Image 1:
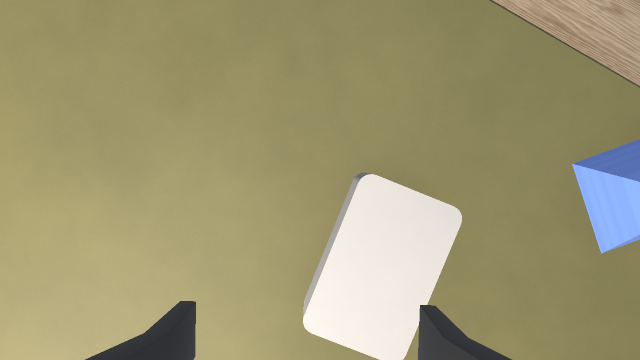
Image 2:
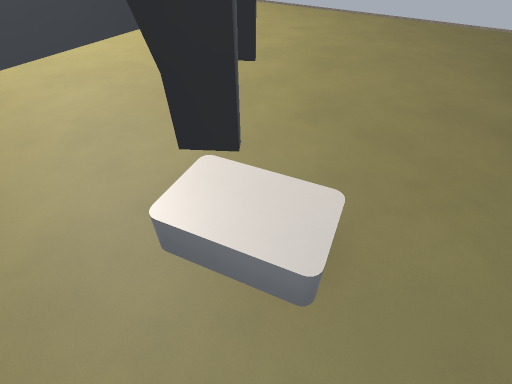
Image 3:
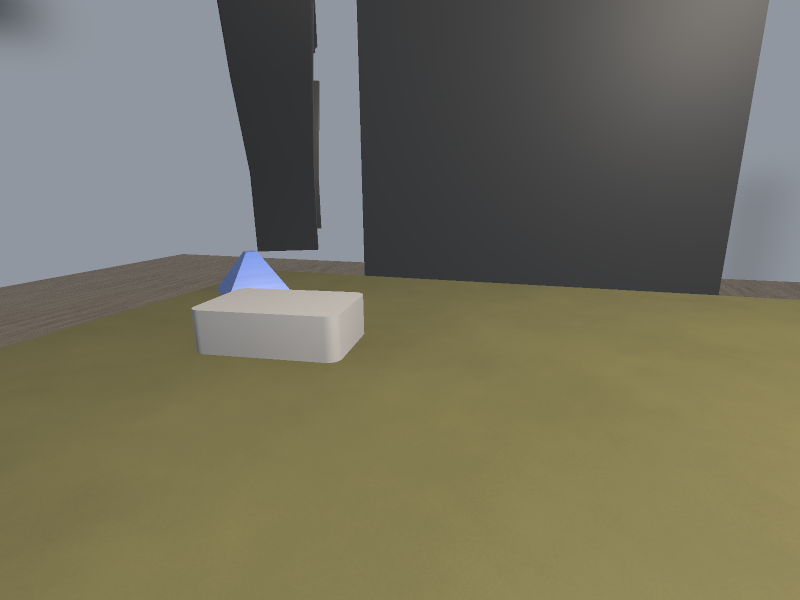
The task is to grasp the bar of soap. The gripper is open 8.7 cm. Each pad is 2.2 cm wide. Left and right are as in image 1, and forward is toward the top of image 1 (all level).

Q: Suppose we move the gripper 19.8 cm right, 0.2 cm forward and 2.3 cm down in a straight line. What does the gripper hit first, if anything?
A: Nothing
